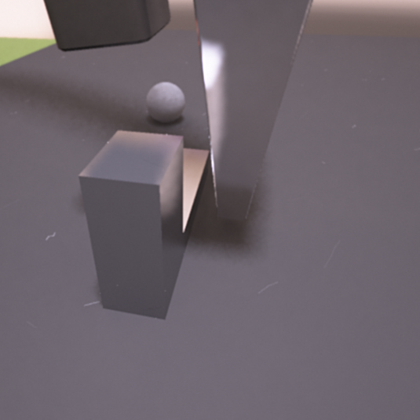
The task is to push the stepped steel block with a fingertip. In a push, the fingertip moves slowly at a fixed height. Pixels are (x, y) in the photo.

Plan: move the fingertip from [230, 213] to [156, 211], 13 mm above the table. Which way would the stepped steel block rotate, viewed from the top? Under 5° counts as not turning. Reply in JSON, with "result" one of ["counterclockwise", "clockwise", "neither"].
{"result": "counterclockwise"}
